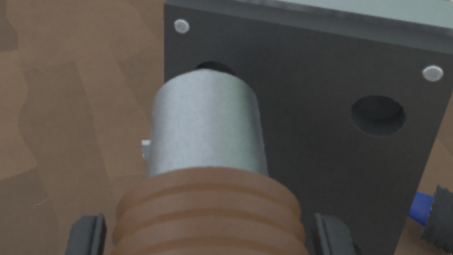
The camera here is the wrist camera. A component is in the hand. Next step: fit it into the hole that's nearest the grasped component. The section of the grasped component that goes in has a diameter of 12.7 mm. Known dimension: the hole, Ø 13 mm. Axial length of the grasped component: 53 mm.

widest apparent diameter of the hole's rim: 46 px
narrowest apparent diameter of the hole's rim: 36 px

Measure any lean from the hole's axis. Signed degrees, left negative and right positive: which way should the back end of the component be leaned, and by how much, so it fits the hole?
-20°

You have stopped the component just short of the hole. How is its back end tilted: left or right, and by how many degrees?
Right, 20°
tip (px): [204, 86]
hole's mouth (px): [215, 81]

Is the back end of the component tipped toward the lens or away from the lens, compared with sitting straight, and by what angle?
Away from the lens, 3°

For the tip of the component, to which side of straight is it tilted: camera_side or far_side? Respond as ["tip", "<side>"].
["tip", "camera_side"]

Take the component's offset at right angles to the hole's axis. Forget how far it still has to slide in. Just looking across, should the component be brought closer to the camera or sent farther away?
farther away

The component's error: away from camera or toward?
Toward the camera.
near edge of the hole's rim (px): [223, 64]
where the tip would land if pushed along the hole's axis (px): [216, 61]
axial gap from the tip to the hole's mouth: 11.3 mm
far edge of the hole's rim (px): [207, 97]
